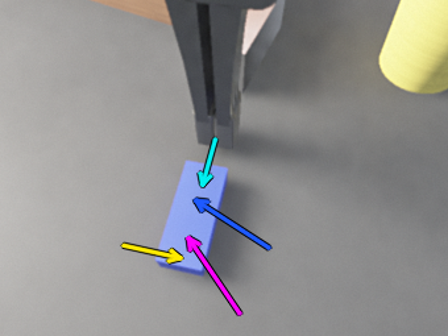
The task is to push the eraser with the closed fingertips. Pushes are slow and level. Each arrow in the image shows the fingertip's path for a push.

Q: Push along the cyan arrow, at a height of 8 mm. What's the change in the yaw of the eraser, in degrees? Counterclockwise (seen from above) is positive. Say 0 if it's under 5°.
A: 0

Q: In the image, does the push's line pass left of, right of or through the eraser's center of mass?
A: Through it

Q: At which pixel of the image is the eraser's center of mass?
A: [194, 216]

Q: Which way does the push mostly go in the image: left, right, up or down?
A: down
